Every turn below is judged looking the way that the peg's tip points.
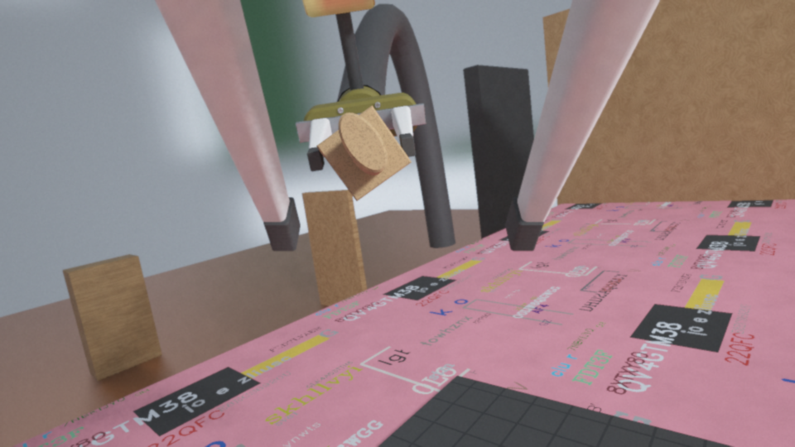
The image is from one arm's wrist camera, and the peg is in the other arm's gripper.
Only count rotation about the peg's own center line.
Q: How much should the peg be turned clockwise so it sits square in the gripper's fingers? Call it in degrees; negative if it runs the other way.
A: -27
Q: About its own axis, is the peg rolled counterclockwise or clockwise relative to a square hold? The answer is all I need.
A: Clockwise
